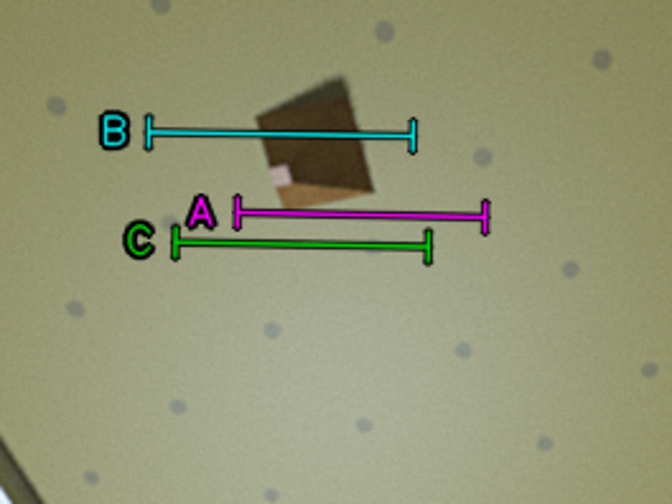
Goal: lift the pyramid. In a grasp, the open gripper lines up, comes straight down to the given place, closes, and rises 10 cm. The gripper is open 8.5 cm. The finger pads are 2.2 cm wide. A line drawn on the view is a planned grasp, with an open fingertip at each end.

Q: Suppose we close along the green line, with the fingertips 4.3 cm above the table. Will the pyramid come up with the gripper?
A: No.
